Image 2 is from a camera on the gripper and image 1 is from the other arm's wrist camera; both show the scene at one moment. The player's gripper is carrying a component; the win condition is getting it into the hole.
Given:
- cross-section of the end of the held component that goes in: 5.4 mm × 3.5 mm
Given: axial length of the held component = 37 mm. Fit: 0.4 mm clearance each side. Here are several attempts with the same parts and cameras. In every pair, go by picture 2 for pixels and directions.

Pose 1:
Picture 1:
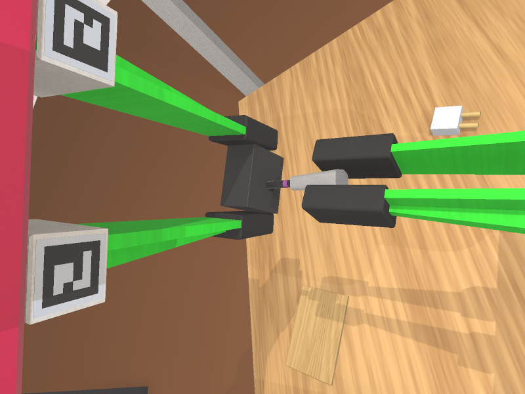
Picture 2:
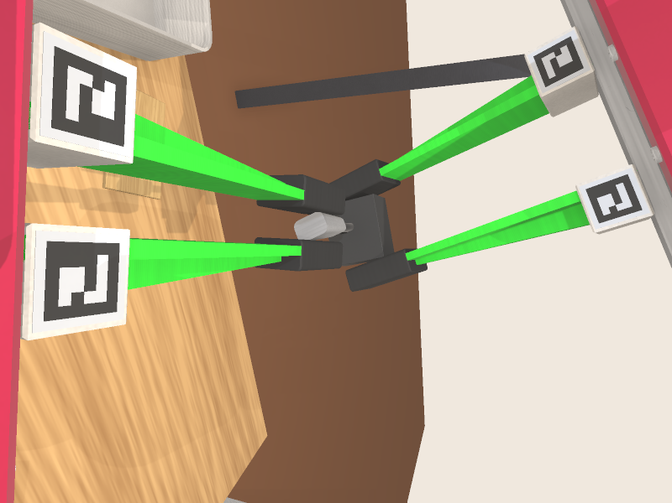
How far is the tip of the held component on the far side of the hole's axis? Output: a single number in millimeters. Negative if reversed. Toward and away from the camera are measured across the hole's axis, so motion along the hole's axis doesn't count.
-3.0
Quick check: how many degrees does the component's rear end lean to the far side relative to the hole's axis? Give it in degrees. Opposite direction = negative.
-1
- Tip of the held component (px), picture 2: (348, 227)
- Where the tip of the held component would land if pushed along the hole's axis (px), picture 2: (349, 227)
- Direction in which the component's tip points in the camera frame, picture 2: [0.42, -0.05, 0.91]
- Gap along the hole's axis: 0.3 mm

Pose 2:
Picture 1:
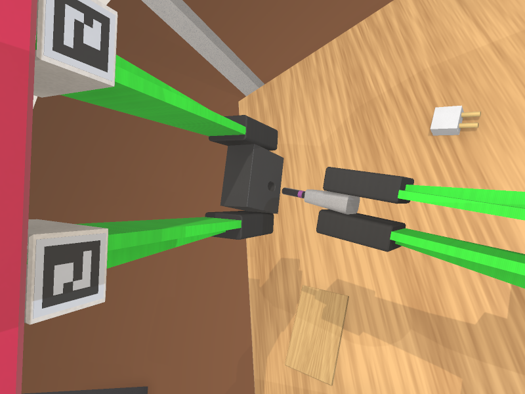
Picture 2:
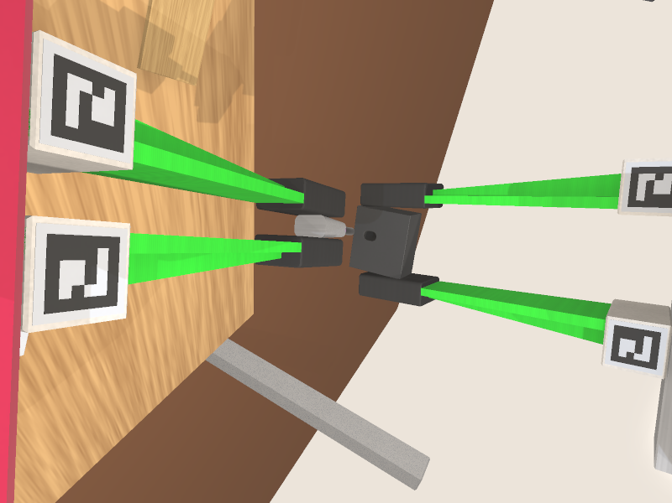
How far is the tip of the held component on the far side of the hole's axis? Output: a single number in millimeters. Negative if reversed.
8.6
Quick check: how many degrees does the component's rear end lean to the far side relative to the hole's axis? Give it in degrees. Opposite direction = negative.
-5
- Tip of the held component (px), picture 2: (349, 231)
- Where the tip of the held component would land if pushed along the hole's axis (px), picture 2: (351, 230)
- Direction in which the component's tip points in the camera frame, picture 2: [0.43, 0.01, 0.90]
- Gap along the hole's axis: 1.7 mm
